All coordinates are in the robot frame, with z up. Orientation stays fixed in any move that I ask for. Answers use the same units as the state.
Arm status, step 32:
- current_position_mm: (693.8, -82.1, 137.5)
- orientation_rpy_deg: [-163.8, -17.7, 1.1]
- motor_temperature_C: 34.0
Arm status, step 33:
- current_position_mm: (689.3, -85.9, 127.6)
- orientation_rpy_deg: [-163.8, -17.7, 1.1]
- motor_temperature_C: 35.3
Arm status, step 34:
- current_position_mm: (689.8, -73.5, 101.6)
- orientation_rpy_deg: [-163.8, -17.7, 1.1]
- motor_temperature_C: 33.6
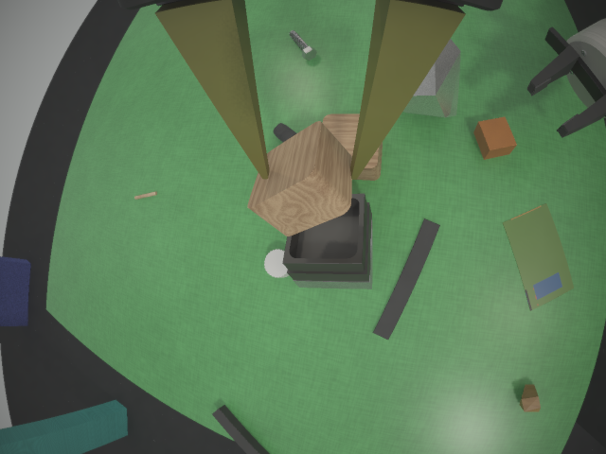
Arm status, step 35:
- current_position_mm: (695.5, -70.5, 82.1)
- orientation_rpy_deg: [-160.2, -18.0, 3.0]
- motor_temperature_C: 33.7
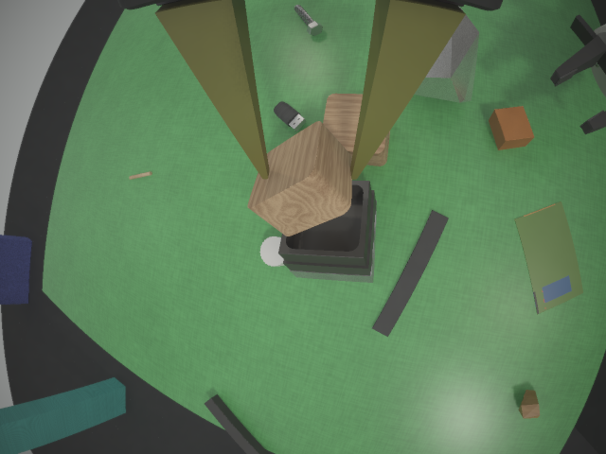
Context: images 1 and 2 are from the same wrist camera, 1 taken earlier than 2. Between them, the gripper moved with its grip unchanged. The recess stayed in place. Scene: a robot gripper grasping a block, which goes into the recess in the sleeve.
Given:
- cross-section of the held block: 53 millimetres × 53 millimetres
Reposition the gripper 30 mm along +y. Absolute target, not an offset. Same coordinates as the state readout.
(695.5, -40.5, 82.1)

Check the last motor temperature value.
33.7 C
